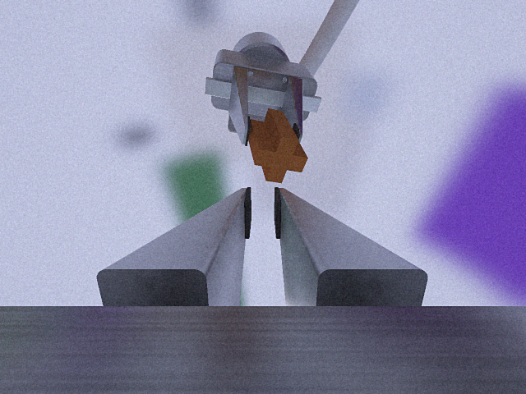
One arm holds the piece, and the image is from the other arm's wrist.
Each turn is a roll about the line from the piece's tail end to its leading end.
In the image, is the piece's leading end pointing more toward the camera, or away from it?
Toward

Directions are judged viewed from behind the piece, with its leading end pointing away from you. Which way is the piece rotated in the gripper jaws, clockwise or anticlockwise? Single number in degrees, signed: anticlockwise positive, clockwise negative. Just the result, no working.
+5
